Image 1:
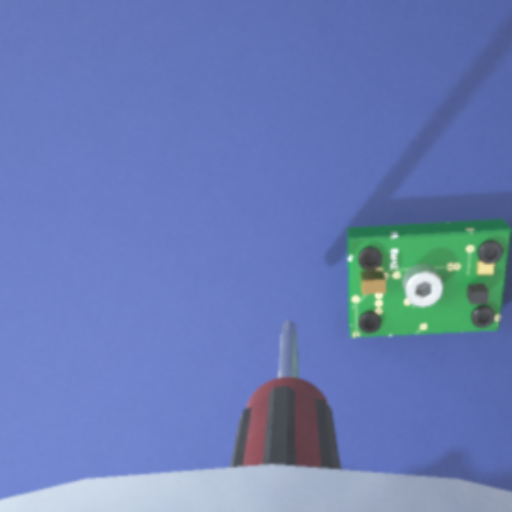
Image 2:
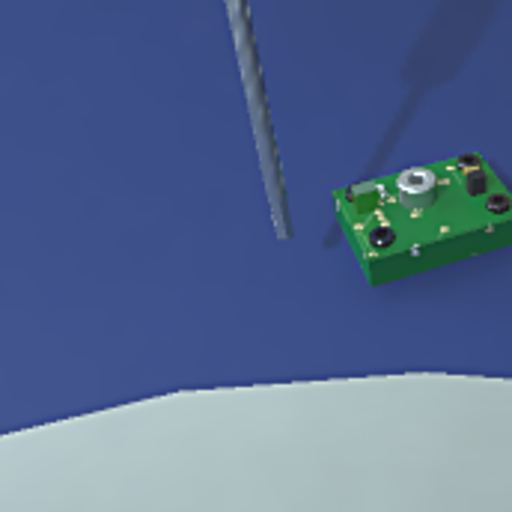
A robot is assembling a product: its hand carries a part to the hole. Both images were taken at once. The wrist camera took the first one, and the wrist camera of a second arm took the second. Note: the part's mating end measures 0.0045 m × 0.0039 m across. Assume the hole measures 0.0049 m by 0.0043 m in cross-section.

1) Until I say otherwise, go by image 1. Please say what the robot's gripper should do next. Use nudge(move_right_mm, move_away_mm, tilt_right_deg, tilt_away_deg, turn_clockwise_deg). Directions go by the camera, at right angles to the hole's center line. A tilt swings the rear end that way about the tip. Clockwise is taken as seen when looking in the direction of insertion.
nudge(37.8, -3.4, -3, 11, -3)
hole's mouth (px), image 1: [424, 290]
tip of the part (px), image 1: [289, 327]
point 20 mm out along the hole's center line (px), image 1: [437, 323]
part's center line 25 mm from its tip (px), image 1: [288, 354]
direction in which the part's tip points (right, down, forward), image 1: [0.00, -0.37, 0.93]
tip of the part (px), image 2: [285, 236]
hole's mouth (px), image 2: [416, 178]
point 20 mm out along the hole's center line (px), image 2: [413, 112]
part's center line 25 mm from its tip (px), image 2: [265, 139]
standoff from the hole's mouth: 0.5 mm
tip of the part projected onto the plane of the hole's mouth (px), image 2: [286, 238]
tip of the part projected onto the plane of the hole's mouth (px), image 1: [289, 326]
